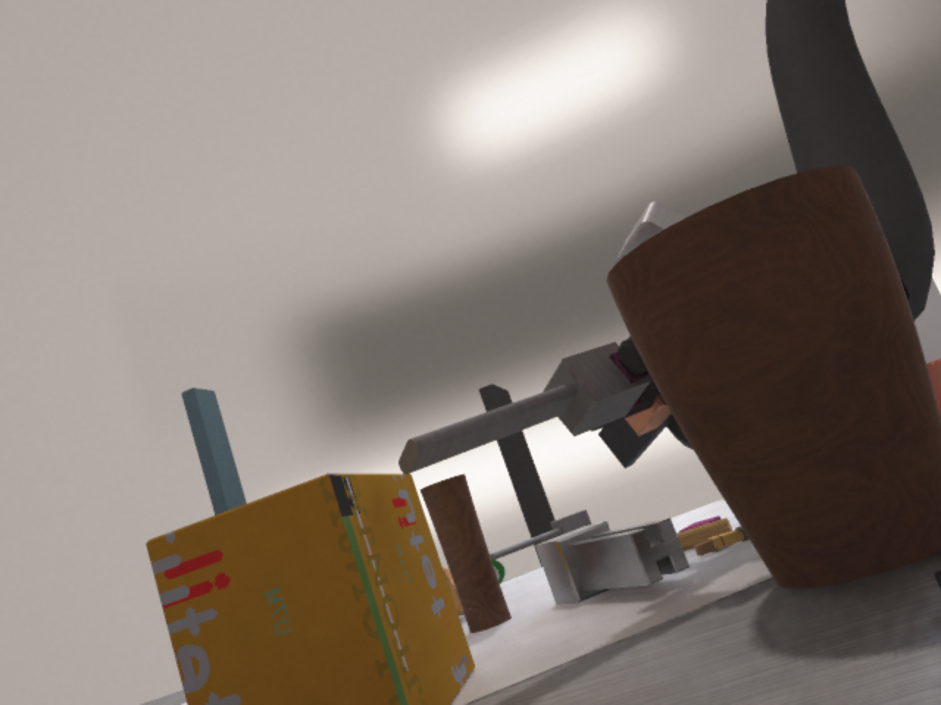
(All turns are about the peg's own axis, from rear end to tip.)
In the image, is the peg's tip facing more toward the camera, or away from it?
toward
